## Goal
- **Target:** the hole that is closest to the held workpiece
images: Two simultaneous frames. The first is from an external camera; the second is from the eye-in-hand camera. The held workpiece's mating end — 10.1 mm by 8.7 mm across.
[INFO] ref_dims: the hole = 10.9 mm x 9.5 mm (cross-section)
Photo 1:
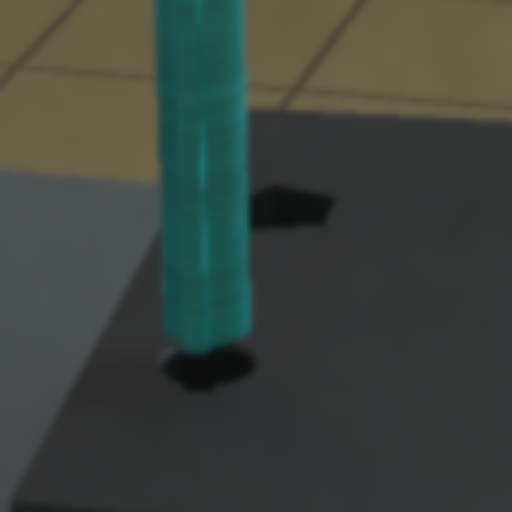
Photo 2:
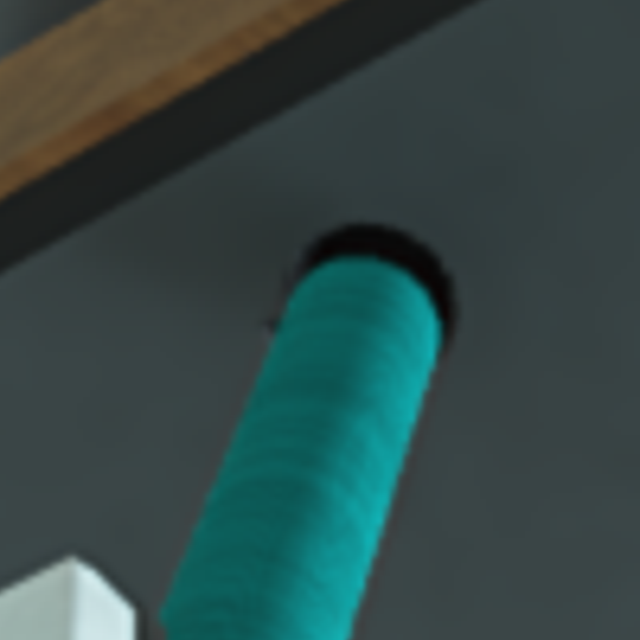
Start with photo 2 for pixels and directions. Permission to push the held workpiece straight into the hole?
Yes. It's lined up and straight, so slide it straight in.
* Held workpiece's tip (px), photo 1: (206, 330)
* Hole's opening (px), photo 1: (207, 362)
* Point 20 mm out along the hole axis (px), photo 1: (202, 180)
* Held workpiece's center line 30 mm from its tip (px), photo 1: (199, 51)
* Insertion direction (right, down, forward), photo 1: [0.06, 0.90, 0.43]
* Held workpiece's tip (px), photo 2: (362, 327)
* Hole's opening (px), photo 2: (369, 303)
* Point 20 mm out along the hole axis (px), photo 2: (314, 455)
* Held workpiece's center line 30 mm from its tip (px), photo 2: (273, 574)
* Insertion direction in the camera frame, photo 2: [0.22, -0.30, 0.93]
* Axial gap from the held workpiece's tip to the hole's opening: 3.6 mm
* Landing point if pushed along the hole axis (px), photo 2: (371, 302)
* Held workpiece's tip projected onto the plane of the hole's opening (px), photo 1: (207, 362)
